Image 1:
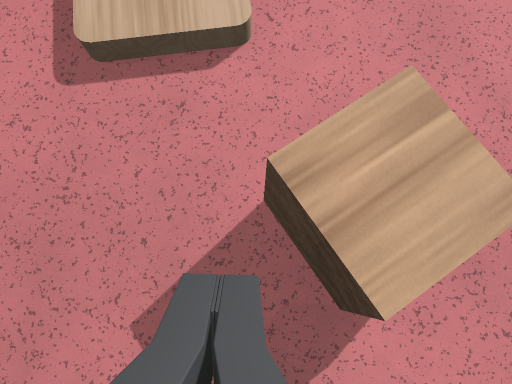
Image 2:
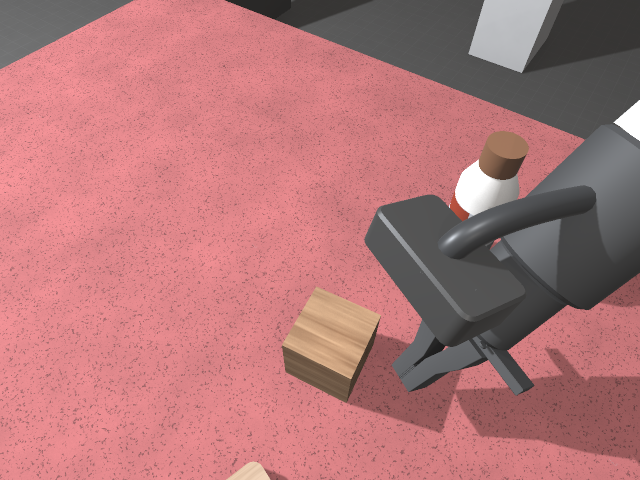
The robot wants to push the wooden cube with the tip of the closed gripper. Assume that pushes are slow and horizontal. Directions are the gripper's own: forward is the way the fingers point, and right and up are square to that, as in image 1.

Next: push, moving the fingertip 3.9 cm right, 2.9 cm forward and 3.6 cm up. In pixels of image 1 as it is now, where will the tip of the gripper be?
(351, 161)

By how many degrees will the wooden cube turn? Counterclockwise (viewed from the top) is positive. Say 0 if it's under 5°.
-28
